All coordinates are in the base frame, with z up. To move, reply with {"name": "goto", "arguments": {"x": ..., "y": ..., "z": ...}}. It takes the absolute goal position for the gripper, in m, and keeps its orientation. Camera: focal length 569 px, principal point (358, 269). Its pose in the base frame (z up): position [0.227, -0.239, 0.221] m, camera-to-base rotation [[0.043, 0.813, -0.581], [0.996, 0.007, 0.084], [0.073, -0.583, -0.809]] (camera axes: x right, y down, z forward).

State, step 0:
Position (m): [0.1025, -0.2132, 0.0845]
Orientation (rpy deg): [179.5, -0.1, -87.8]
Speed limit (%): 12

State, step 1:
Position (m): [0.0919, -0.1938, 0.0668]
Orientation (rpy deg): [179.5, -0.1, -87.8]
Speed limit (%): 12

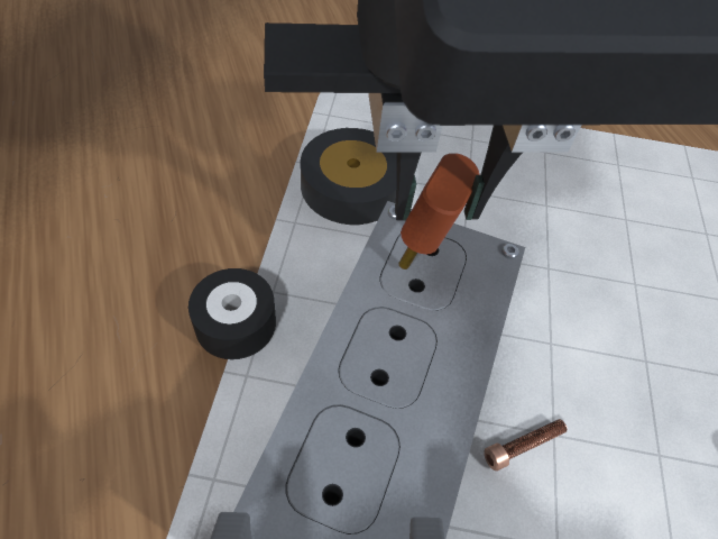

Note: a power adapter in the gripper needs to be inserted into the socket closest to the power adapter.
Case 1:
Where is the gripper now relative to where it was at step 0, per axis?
[-0.0106, 0.0194, -0.0177]
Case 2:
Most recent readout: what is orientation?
[179.5, -0.1, -87.8]
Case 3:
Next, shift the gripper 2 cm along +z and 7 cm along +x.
{"name": "goto", "arguments": {"x": 0.1619, "y": -0.1938, "z": 0.0868}}
